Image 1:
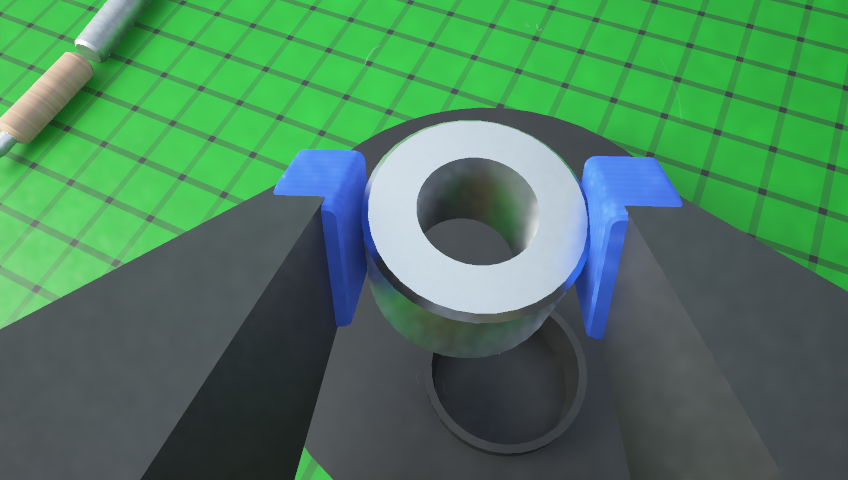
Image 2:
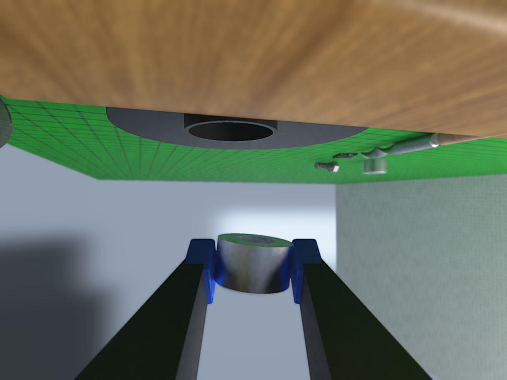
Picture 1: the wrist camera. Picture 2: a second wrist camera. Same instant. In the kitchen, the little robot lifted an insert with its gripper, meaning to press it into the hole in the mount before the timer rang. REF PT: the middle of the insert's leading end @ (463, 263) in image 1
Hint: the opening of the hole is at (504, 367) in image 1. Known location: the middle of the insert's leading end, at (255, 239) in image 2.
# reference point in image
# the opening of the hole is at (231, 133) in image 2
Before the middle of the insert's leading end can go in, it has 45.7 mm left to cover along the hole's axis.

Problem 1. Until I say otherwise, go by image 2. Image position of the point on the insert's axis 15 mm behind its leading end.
(252, 273)
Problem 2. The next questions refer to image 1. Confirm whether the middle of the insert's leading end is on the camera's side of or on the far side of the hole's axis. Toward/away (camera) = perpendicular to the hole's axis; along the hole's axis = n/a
far side
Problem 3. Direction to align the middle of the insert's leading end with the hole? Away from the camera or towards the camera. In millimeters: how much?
towards, 5.3 mm
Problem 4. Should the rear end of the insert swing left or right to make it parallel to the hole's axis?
left
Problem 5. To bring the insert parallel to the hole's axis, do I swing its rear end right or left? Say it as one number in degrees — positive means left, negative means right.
6
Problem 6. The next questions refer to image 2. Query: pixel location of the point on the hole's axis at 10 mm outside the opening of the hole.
(231, 156)
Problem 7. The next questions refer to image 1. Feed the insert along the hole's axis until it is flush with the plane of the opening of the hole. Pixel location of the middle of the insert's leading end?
(462, 338)
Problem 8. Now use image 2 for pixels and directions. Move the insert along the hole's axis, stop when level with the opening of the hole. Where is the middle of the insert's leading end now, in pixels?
(255, 136)
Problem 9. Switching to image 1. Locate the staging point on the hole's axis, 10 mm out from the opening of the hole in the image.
(507, 356)
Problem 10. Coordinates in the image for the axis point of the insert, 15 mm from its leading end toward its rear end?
(474, 222)
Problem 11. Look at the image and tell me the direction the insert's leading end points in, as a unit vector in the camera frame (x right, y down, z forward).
[-0.04, 0.45, 0.89]
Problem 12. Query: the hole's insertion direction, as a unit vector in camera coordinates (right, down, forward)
[0.06, 0.45, 0.89]
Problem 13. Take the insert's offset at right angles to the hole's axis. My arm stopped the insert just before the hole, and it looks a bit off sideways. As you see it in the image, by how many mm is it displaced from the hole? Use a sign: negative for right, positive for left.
+11.0 mm
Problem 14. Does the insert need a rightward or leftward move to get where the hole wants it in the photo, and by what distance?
Rightward, 11.0 mm
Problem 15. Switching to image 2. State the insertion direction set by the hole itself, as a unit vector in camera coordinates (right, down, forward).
[0.00, -1.00, 0.02]
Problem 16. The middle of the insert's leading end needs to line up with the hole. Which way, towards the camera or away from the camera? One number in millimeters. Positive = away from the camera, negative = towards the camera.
-6.2
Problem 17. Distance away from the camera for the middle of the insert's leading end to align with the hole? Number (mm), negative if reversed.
-6.2
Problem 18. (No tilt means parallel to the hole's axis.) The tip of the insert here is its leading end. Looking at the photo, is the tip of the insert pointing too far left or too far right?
It's pointing too far right.
